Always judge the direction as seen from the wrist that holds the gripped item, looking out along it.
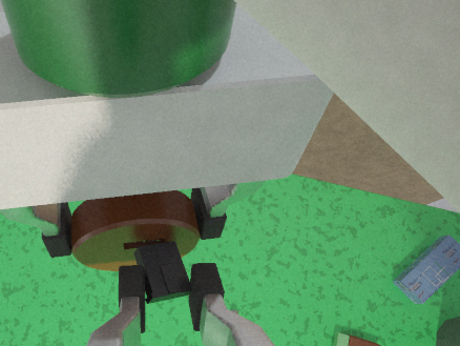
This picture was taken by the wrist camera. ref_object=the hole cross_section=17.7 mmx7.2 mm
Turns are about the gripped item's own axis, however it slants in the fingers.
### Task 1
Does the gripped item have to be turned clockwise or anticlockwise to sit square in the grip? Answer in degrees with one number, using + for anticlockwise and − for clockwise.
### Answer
+19

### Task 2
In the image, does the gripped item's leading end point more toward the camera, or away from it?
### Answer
away
